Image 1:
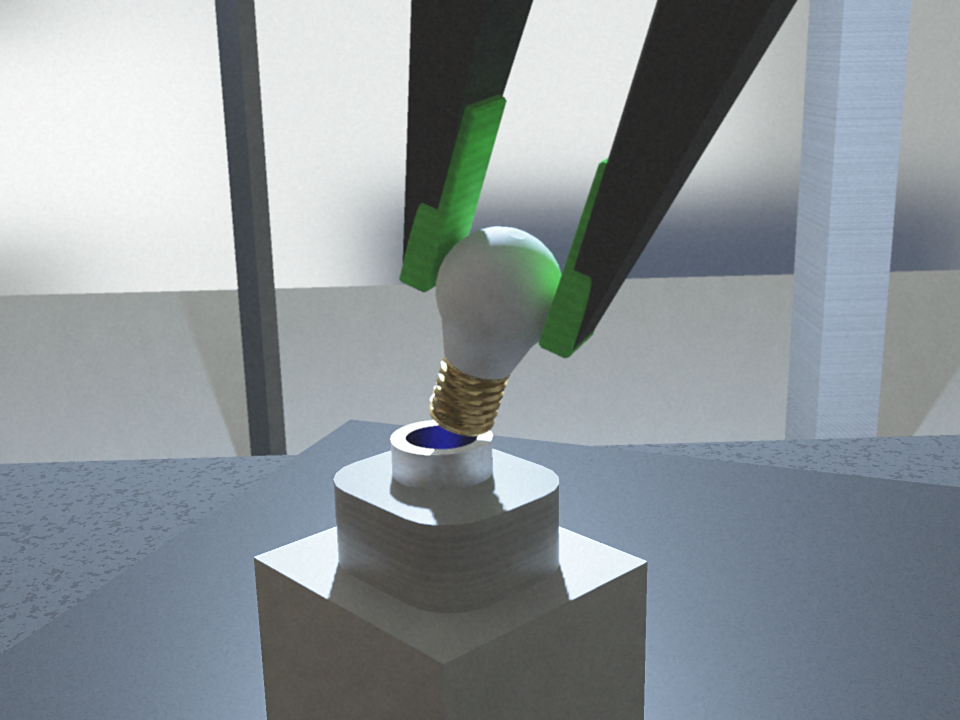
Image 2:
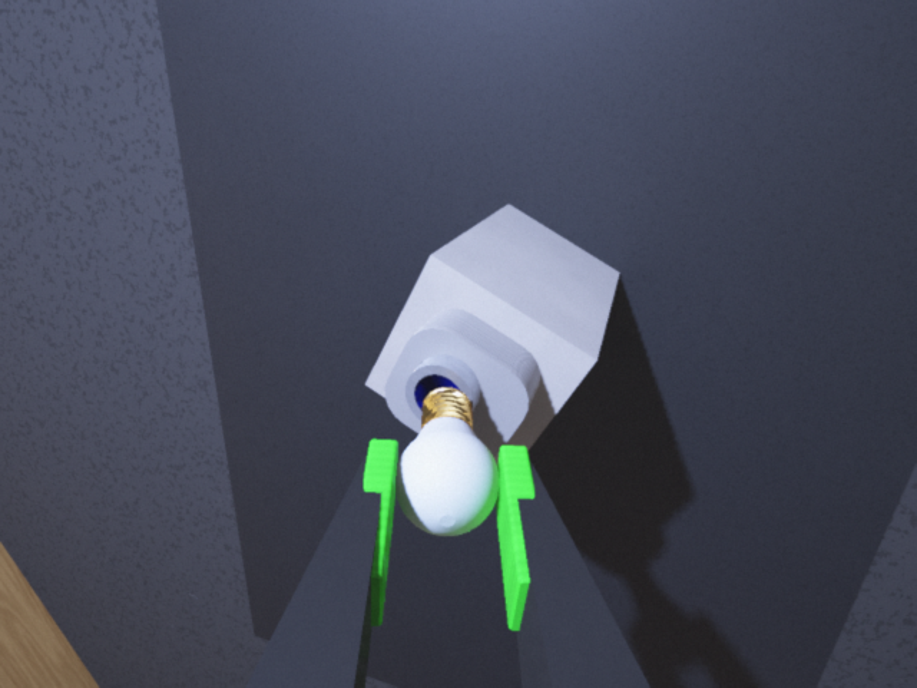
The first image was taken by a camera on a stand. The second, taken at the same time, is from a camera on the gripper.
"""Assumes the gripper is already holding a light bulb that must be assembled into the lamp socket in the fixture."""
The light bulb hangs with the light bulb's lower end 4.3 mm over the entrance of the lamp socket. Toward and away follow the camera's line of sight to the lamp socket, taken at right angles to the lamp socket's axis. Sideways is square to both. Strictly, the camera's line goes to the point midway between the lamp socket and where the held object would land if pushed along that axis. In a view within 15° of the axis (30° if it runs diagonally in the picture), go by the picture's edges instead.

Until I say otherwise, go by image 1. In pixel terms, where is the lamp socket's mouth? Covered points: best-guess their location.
(441,436)

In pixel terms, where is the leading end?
(460,418)

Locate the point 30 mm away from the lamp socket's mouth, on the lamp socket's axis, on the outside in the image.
(437,293)

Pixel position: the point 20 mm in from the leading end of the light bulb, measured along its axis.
(486,333)

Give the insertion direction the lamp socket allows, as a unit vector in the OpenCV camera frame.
[0.02, 0.96, 0.28]

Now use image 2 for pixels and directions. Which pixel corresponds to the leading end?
(446,406)

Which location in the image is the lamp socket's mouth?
(438,398)

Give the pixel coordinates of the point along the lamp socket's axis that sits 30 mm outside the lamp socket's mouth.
(395,454)

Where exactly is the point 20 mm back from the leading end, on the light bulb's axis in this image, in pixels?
(447,454)

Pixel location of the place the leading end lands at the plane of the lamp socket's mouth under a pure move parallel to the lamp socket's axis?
(451,399)

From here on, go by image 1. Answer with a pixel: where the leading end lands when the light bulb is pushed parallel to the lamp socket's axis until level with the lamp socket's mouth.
(461,438)

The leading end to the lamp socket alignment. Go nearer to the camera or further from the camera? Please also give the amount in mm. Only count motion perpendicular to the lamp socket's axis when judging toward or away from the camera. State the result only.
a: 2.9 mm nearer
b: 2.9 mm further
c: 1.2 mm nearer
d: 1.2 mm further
d

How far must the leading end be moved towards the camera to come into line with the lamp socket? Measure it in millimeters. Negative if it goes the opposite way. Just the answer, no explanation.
-1.2

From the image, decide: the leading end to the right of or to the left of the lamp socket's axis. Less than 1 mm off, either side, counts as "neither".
Right

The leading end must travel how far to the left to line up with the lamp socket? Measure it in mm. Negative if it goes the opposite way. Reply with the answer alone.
3.9

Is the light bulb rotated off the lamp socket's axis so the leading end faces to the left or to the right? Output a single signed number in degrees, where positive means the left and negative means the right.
16

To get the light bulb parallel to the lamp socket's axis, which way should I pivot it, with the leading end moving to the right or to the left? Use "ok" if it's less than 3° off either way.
Right

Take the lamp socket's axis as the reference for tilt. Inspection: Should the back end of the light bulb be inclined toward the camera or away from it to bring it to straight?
The back end should be inclined 14° away from the camera.

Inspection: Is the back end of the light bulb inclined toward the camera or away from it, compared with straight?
The back end is inclined 14° toward the camera.
